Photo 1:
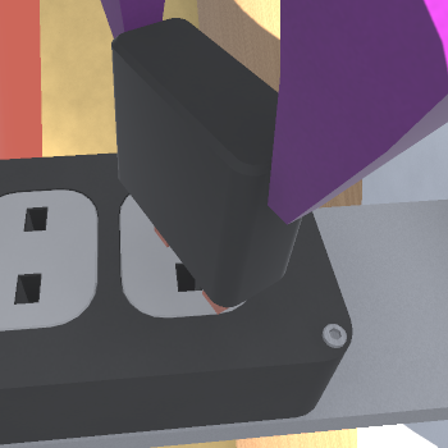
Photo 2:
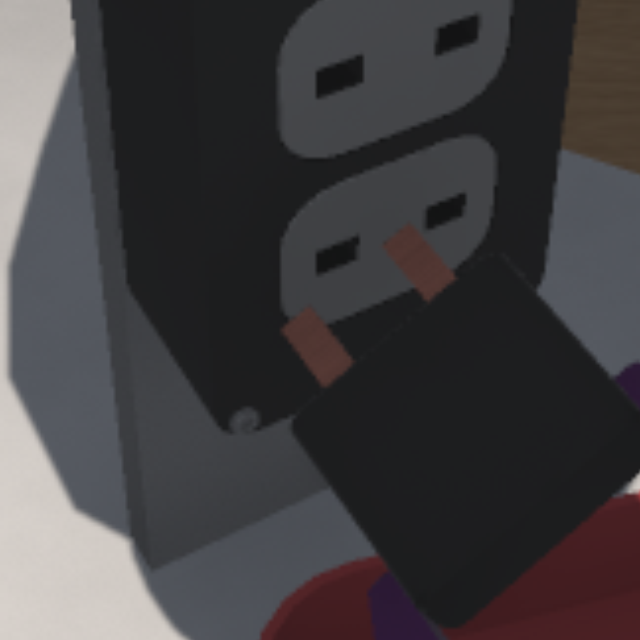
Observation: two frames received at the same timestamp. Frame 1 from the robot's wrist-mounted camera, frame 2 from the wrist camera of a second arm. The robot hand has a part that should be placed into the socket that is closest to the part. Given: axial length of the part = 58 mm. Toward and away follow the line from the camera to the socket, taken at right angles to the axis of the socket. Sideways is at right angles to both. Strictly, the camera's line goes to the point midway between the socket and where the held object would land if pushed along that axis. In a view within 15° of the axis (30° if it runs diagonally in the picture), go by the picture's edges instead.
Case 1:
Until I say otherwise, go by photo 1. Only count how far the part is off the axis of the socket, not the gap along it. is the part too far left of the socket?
no
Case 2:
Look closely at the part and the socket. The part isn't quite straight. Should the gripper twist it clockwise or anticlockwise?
clockwise
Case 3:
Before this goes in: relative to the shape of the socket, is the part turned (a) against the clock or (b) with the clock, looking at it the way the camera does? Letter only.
a
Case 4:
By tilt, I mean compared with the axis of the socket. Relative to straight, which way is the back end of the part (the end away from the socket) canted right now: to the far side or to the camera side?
Far side
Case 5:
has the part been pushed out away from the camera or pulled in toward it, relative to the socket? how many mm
pulled in toward the camera, 11.6 mm
